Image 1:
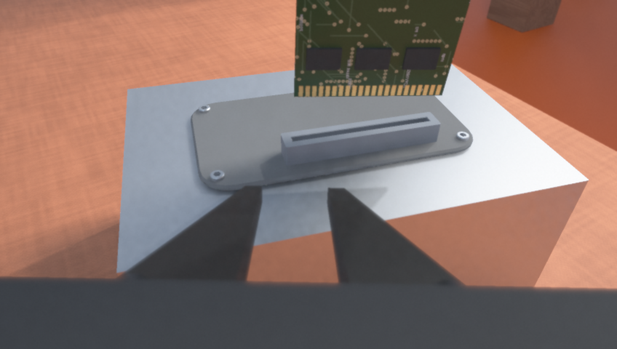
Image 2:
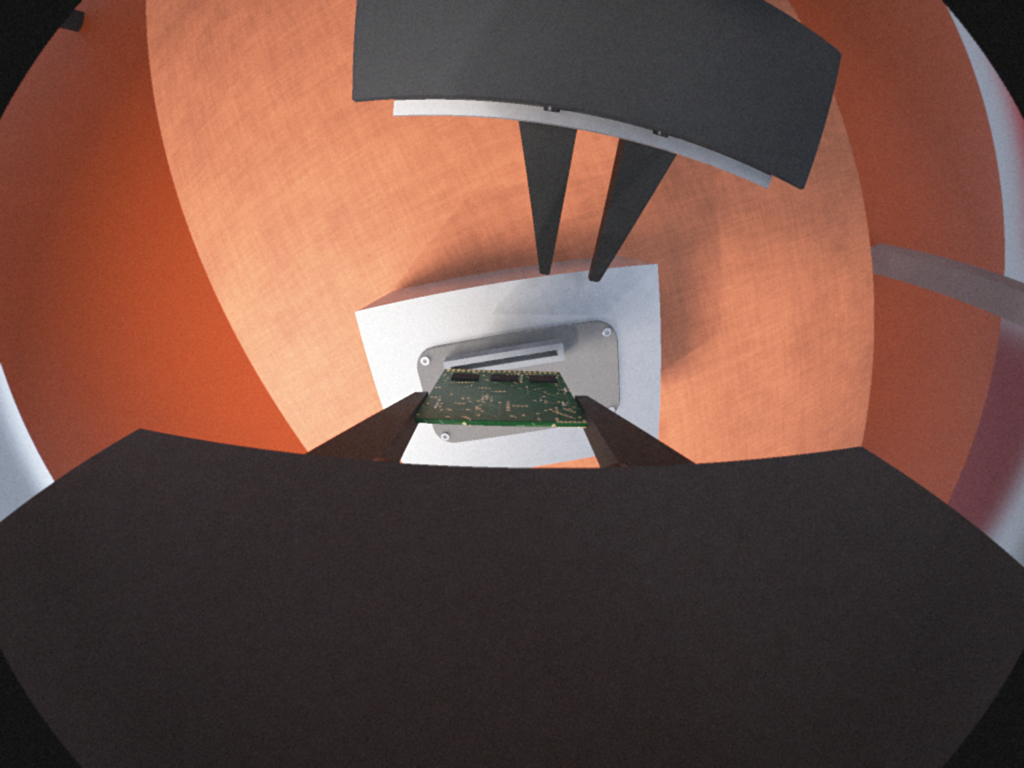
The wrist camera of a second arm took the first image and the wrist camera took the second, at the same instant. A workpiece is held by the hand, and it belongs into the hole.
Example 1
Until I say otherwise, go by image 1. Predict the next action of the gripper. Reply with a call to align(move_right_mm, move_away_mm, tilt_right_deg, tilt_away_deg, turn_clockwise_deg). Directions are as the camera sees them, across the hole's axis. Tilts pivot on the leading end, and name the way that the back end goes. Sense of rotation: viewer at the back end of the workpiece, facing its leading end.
align(-0.9, -0.7, -3, 6, -11)
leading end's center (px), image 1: (368, 95)
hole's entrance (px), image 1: (362, 128)
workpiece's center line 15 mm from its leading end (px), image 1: (375, 51)
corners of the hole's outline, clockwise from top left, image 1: (290, 136), (426, 116), (429, 120), (292, 141)
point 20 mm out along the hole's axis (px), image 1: (368, 71)
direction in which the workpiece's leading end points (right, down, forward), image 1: [-0.04, 0.71, 0.71]
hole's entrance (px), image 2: (504, 361)
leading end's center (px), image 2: (502, 372)
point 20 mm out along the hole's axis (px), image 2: (505, 378)
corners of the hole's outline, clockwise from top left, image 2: (450, 367), (557, 350), (557, 355), (451, 372)
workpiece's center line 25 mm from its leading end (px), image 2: (501, 391)
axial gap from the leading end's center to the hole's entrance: 12 mm
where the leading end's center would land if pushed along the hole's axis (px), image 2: (501, 362)
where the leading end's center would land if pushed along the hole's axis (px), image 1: (365, 127)

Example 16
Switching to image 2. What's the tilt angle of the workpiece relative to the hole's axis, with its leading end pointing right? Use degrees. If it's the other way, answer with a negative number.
+0.9

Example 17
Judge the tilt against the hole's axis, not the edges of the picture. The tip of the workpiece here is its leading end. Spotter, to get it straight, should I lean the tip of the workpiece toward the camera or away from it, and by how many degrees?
Toward the camera, 6.3°

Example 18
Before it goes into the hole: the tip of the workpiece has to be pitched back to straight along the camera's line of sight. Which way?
Toward the lens
